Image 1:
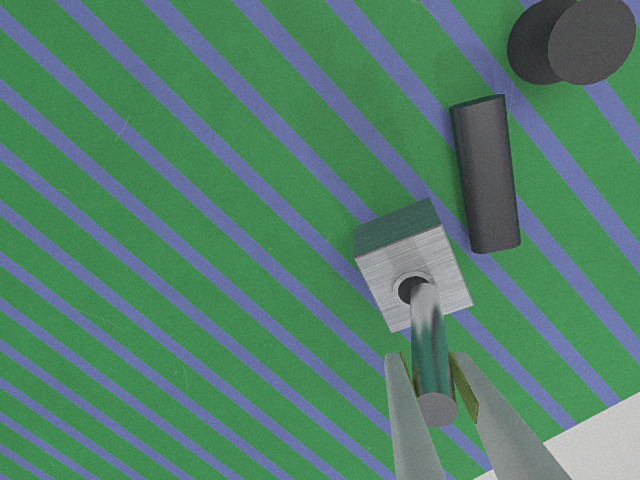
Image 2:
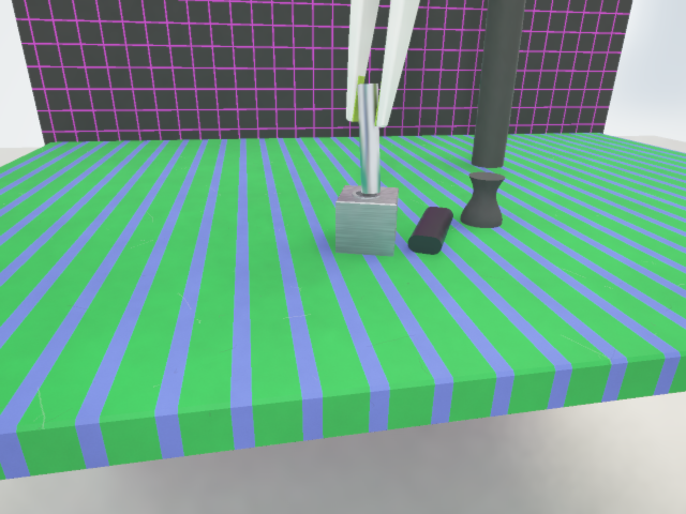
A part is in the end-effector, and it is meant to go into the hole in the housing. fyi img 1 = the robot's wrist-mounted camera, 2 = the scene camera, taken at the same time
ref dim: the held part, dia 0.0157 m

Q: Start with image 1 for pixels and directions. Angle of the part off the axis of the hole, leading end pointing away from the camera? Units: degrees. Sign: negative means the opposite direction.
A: 2.6

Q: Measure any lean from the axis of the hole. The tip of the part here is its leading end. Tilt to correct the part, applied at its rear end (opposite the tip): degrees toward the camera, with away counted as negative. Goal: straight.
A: -2.6°

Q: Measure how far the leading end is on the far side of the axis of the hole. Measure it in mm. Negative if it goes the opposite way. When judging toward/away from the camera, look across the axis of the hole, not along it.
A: 2.9

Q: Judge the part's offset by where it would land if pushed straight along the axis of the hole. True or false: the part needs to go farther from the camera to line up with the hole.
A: False

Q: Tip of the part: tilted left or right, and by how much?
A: Right by 4.6°

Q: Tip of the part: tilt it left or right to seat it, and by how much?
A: Left by 4.6°

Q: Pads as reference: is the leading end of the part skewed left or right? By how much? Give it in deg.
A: Right, 9.7°
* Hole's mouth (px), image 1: [414, 290]
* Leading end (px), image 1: [424, 296]
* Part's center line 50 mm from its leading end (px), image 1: [430, 353]
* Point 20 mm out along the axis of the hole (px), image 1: [419, 311]
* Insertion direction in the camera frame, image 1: [0.08, -0.40, 0.91]
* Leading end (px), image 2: [371, 191]
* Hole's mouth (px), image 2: [366, 193]
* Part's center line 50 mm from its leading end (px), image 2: [369, 128]
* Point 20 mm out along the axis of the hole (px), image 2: [367, 169]
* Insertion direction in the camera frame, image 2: [-0.01, 0.92, 0.40]
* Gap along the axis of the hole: 2.6 mm
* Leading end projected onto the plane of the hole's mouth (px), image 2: [370, 194]
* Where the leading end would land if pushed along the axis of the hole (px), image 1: [424, 293]

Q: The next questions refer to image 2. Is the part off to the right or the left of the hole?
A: It's off to the right.
